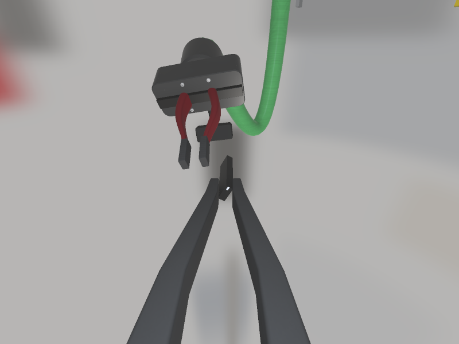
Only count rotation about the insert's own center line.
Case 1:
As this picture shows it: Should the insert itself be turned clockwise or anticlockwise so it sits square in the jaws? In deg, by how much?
anticlockwise, 29.9°

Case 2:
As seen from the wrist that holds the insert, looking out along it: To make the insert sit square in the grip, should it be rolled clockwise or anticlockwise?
anticlockwise

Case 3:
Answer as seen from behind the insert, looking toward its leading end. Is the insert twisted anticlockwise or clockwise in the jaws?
clockwise

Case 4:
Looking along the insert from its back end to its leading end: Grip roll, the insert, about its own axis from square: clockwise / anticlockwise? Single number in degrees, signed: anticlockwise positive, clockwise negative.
-29.9
